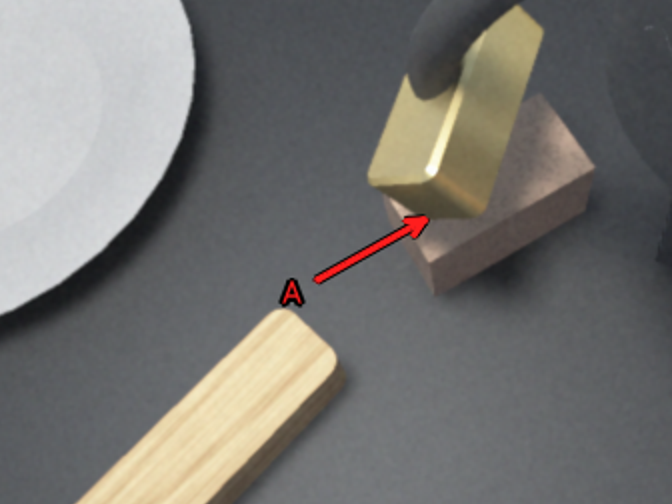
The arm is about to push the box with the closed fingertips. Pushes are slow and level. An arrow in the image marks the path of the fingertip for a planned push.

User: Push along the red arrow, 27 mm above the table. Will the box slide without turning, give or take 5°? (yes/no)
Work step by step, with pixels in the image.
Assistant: The push goes from (317, 279) to (424, 220).
In the image, it goes mostly right.
The center of mass is at (487, 196). Projected to the push's height, it's at (487, 185).
The push's line passes through the center of mass.
Pushing right, through the center of mass, slides it with almost no turn.
Answer: yes
